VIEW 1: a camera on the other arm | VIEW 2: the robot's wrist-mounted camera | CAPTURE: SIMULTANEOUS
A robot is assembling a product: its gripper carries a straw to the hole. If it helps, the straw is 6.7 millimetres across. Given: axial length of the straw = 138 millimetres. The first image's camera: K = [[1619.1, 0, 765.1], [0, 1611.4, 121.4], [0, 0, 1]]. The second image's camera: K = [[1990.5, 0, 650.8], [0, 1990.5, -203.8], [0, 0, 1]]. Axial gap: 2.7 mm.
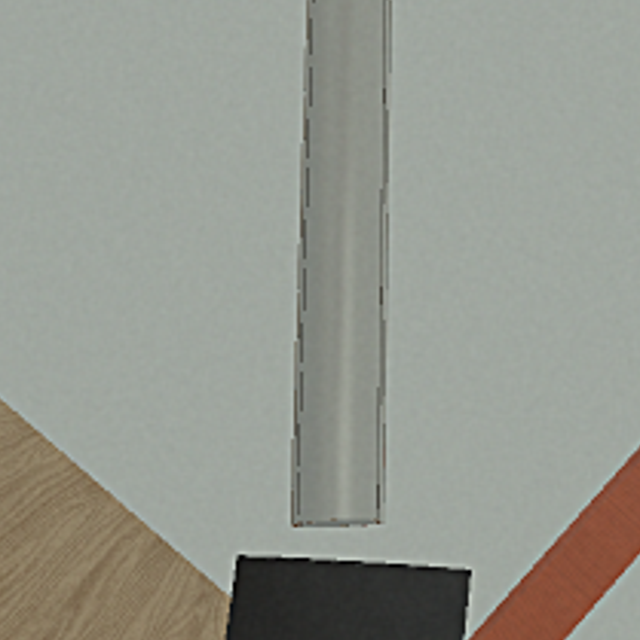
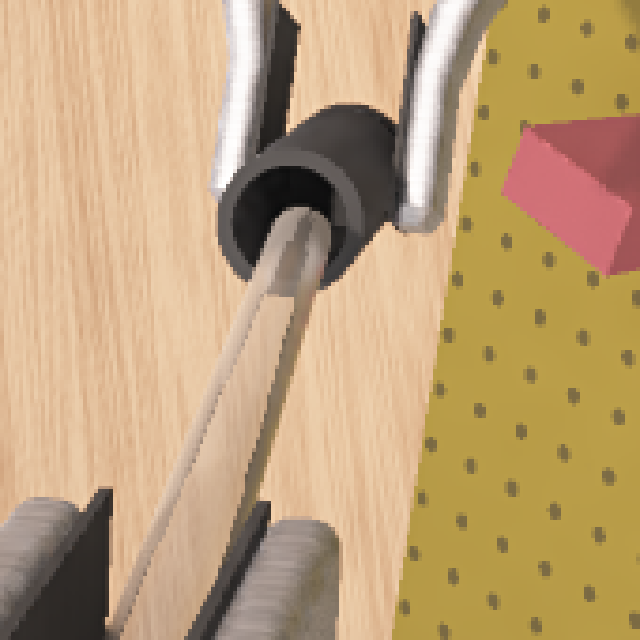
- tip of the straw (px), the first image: (337, 523)
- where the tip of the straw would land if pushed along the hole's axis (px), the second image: (306, 232)
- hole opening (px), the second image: (289, 223)
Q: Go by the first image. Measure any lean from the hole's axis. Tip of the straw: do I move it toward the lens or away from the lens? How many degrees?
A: Away from the lens, 4°
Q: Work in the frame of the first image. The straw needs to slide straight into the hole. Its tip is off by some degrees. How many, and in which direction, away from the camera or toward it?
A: 4 degrees, toward the camera.
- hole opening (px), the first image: (356, 562)
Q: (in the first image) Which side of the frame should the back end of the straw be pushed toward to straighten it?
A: Right
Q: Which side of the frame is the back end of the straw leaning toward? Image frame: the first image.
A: Left
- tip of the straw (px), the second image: (301, 237)
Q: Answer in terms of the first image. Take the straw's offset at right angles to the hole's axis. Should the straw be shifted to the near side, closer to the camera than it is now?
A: Yes
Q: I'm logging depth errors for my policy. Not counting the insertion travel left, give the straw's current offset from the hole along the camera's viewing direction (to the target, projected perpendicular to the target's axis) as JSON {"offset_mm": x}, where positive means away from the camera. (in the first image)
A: {"offset_mm": 1.3}
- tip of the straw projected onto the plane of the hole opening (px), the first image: (332, 561)
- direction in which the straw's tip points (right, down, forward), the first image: [0.06, 0.95, -0.30]
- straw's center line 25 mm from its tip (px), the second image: (278, 303)
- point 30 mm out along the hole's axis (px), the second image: (223, 285)
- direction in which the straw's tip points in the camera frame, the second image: [-0.09, -0.04, 1.00]
